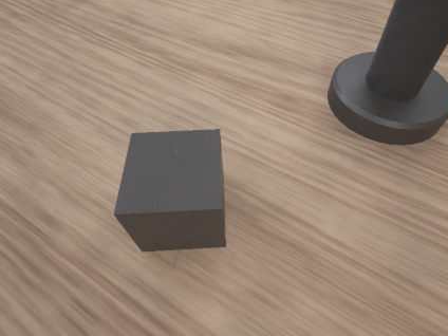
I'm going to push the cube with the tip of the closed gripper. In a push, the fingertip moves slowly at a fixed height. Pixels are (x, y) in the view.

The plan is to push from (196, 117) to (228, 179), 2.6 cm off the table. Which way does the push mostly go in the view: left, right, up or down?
down

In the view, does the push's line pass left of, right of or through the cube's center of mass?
Right of it

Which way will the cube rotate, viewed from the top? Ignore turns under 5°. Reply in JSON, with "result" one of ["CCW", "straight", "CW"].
{"result": "CW"}
